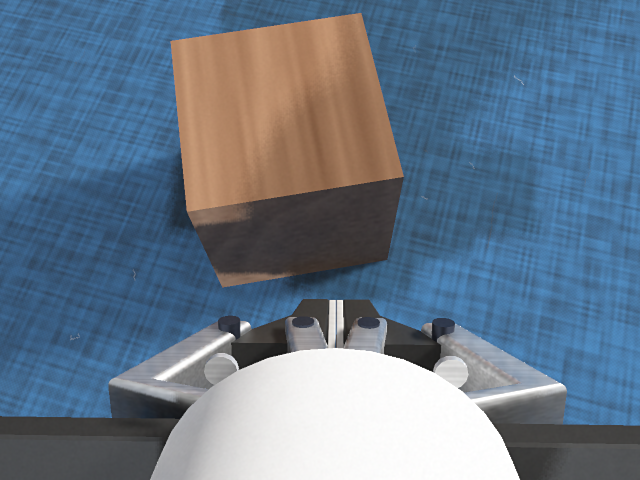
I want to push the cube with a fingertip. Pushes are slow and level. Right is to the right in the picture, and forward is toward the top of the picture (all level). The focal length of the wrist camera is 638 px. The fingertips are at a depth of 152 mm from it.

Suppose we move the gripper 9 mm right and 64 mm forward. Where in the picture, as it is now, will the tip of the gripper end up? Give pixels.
(367, 118)

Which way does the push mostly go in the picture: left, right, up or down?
up

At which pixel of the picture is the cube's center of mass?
(287, 158)

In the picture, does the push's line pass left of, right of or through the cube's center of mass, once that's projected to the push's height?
Right of it

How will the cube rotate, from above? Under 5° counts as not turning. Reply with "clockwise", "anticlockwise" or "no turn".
anticlockwise
